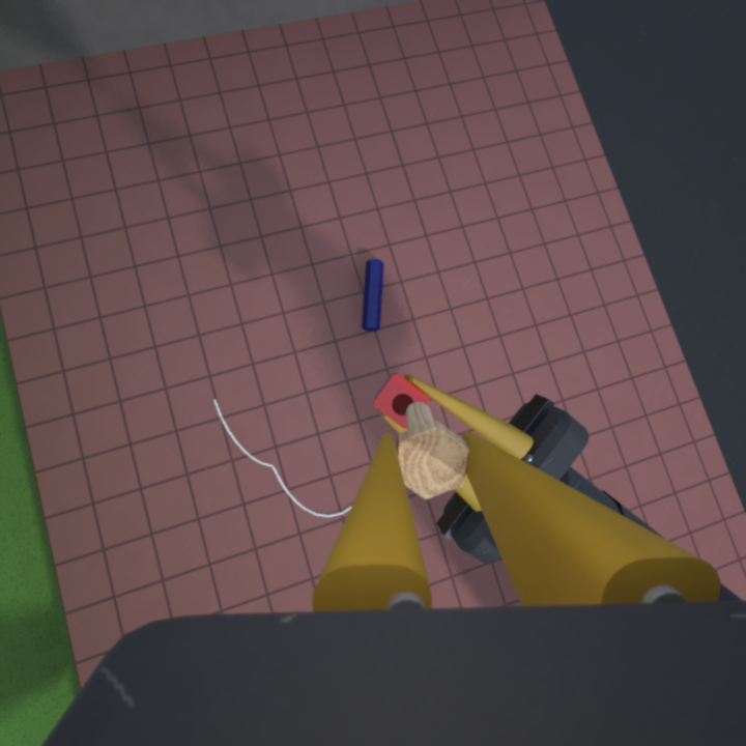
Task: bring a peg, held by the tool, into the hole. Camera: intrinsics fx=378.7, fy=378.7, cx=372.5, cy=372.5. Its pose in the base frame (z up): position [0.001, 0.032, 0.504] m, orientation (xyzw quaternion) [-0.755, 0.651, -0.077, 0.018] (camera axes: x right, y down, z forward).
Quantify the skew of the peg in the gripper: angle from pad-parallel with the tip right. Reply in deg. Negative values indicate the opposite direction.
2
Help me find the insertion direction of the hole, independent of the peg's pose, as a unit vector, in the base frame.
[0.17, -0.10, -0.98]
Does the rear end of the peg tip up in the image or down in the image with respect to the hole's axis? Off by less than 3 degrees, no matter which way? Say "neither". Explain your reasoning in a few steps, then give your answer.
Tip at [418, 413]
30 mm back along its center line: [425, 441]
If it were straight, that would be at [424, 423]
The difference has a component of 18.0 px down in the image
At about 2.58 px/mm, that's 18.0 / 2.58 = 7.0 mm
Its rear end leans asin(7.0 / 30) = 13° that way, so its tip points up in the image
Final answer: down
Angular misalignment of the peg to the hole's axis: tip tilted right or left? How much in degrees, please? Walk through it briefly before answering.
Tip at [418, 413]
30 mm back along its center line: [425, 441]
If it were straight, that would be at [424, 423]
The difference has a component of 0.9 px right
At about 2.6 px/mm, that's 0.9 / 2.6 = 0.3 mm
Its rear end leans asin(0.3 / 30) = 1° that way, so its tip points left
Final answer: 1 degree left
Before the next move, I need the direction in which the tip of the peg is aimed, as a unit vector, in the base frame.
[0.39, -0.05, -0.92]
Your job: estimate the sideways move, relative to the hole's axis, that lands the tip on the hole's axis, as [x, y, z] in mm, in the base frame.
[0.2, 5.9, -0.6]
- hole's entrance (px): [402, 404]
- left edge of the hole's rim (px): [391, 404]
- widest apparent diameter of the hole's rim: 22 px
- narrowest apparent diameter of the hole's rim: 21 px
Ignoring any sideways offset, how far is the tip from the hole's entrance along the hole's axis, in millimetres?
Unclear when looking along the axis: about 15 to 36 mm. A side view would settle it.
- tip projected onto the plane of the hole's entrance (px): [413, 406]
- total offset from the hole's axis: 5.9 mm
